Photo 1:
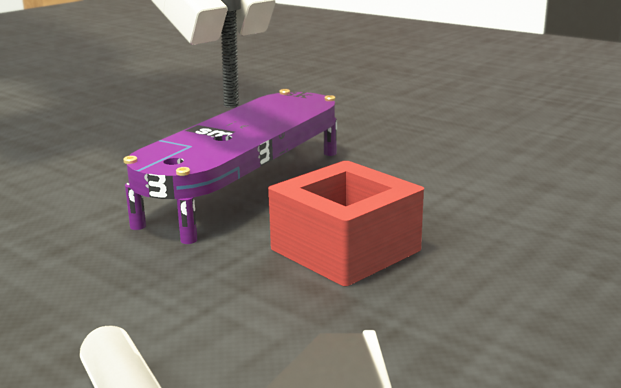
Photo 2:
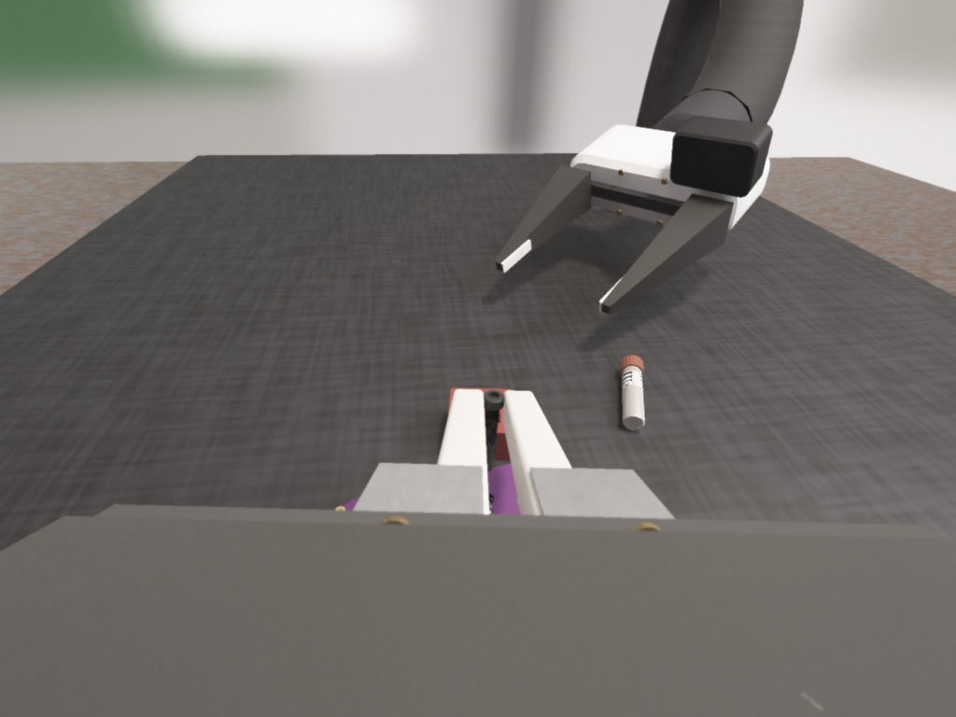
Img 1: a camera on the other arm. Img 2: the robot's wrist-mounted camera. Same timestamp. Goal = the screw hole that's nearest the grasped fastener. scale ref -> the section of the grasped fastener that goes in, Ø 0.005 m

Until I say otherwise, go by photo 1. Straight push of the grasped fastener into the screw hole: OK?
Not yet. Swing the grasped fastener's top 5° further from the camera, pivoting on its lower end. Move the grasped fastener 3 mm to the left and 4 mm further from the camera. Then guide it straight in.
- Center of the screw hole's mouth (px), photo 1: (222, 138)
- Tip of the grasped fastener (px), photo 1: (231, 105)
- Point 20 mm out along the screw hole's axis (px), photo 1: (218, 78)
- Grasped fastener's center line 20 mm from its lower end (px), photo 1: (229, 43)
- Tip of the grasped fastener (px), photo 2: (487, 467)
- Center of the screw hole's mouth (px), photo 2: (486, 498)
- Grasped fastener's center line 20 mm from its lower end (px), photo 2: (491, 427)
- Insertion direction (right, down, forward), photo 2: [-0.02, 0.81, 0.59]
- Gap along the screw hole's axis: 12 mm
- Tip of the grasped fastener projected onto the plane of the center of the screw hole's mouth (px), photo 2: (486, 487)
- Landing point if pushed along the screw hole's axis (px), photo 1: (233, 141)
